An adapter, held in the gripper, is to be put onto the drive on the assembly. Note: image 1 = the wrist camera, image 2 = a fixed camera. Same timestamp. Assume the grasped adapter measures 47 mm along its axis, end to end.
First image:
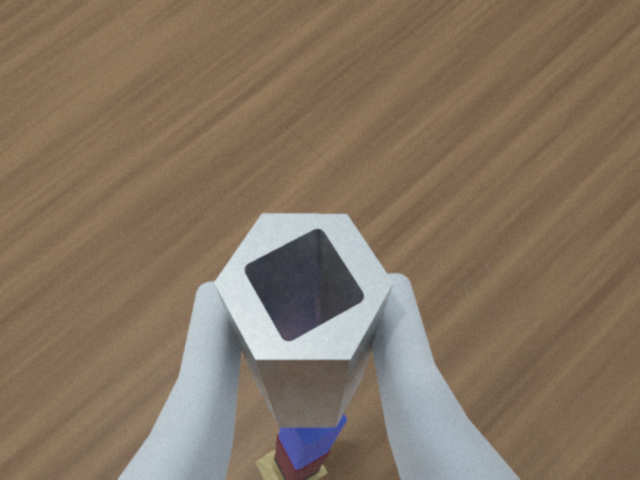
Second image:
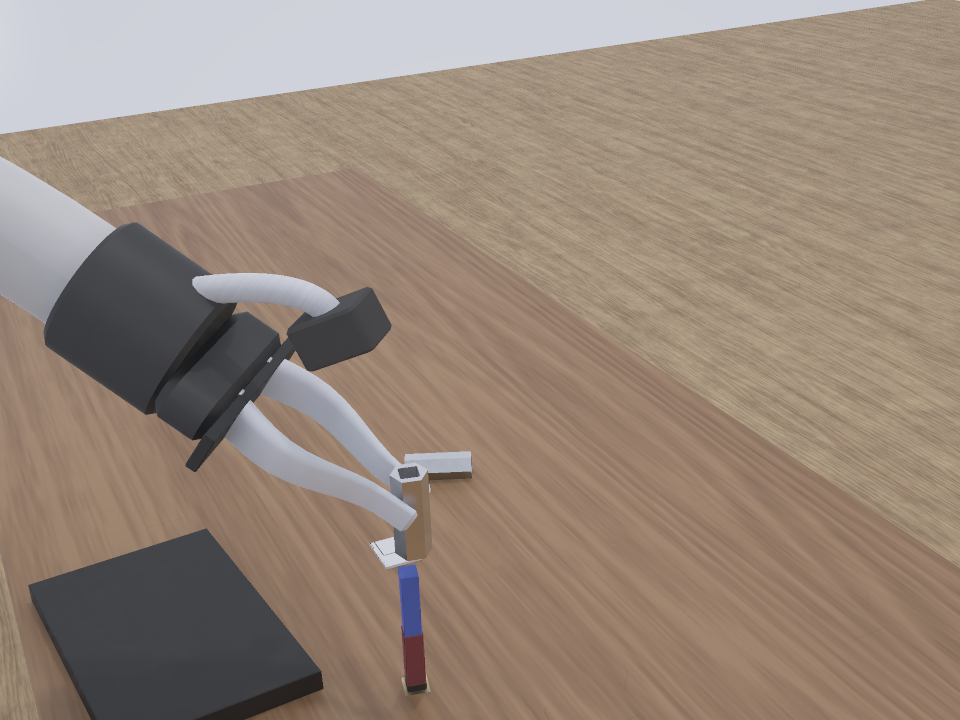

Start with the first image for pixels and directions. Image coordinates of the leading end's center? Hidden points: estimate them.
(307, 378)

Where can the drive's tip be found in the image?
(314, 411)

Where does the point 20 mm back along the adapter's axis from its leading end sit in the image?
(306, 348)

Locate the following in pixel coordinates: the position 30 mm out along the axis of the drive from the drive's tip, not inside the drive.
(328, 370)

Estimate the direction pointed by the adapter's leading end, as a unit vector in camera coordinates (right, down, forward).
[0.00, 0.43, 0.90]

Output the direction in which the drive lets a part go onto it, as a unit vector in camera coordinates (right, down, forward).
[-0.07, 0.45, 0.89]

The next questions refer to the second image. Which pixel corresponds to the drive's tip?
(408, 571)

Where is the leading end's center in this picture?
(413, 550)

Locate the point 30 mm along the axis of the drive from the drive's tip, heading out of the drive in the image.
(405, 525)

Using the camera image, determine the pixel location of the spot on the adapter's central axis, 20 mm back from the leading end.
(411, 518)

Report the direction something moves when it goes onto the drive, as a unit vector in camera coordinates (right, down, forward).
[0.02, 0.85, 0.53]

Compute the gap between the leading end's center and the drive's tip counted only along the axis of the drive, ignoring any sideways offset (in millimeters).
12.9

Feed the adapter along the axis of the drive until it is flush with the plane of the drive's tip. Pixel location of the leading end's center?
(415, 570)

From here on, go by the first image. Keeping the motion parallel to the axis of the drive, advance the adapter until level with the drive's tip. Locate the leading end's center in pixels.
(303, 395)

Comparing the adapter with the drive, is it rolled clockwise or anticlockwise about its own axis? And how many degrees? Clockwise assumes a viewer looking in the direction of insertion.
0°

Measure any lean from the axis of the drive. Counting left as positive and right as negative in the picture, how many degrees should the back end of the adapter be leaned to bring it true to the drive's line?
-4°

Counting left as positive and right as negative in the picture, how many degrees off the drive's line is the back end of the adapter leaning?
4°

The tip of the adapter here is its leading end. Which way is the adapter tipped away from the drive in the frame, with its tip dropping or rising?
rising

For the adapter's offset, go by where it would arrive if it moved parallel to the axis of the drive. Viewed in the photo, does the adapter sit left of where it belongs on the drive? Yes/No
Yes

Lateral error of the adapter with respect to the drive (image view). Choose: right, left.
Left

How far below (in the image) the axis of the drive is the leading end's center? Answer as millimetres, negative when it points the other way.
-3.0

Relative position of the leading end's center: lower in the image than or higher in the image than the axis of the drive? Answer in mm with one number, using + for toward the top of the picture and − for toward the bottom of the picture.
3.0
